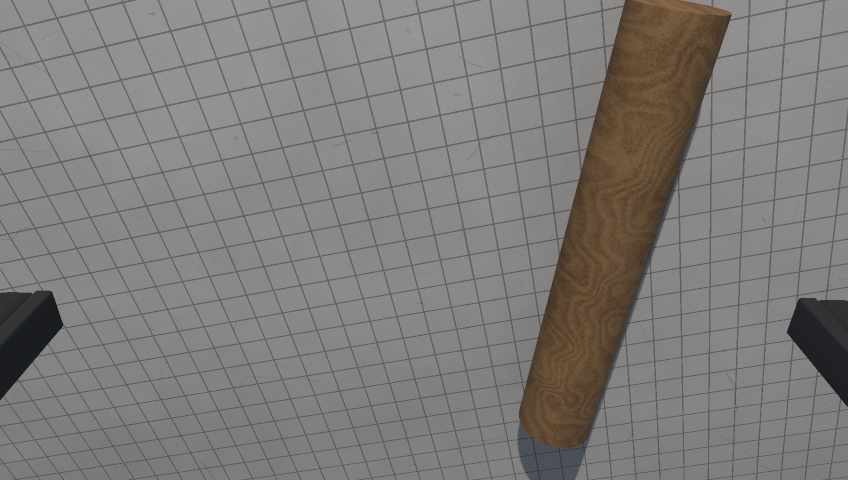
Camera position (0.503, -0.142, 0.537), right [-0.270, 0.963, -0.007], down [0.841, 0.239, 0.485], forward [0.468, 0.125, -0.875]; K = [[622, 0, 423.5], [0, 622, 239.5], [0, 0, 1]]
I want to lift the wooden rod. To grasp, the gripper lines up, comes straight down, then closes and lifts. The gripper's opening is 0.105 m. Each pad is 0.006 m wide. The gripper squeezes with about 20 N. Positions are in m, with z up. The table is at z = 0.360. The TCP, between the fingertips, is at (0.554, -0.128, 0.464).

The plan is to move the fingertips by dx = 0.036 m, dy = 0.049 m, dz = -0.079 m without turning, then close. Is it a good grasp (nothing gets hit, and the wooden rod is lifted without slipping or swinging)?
No.

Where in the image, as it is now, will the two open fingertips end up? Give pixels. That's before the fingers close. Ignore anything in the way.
(373, 286) and (734, 289)

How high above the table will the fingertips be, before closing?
0.025 m

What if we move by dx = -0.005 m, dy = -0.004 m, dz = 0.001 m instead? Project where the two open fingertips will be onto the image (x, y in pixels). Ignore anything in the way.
(25, 275) and (790, 282)

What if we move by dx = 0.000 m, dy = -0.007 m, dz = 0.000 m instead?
(9, 296) and (747, 303)

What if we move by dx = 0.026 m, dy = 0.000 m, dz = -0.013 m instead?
(97, 379) and (675, 385)

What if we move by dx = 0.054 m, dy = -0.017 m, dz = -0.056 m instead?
(102, 331) and (507, 335)

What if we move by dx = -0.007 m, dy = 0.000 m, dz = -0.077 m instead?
(221, 102) and (648, 106)
